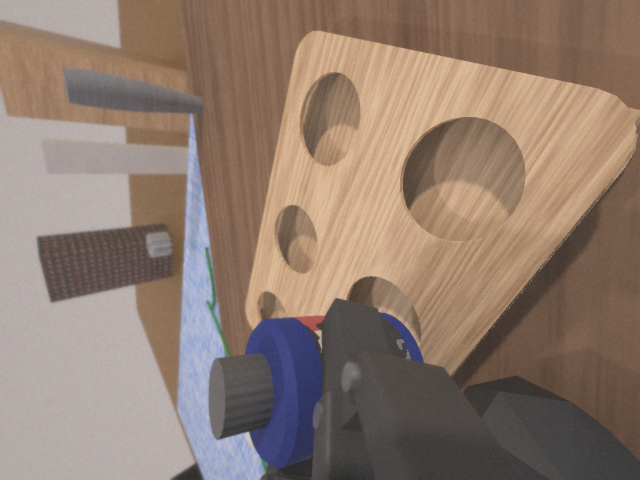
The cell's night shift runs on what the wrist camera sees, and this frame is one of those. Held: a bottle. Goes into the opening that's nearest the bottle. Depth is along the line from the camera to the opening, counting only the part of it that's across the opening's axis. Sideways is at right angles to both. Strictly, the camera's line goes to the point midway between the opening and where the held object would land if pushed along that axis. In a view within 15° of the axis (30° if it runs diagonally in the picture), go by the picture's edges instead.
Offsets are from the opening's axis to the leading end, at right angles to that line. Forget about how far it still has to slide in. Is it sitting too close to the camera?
Yes
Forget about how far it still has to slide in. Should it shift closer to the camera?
No
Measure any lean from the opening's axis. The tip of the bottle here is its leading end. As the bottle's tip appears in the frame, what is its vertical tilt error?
Tip tilted down
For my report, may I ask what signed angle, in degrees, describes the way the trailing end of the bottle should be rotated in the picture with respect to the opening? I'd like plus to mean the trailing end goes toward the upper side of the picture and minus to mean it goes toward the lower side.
-17°
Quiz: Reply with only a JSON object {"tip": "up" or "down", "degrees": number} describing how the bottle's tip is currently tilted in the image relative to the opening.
{"tip": "down", "degrees": 17}
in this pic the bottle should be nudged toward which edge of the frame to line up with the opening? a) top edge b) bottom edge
a
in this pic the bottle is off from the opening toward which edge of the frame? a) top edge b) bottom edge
b
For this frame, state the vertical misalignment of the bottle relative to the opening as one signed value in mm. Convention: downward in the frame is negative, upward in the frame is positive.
-15.2 mm
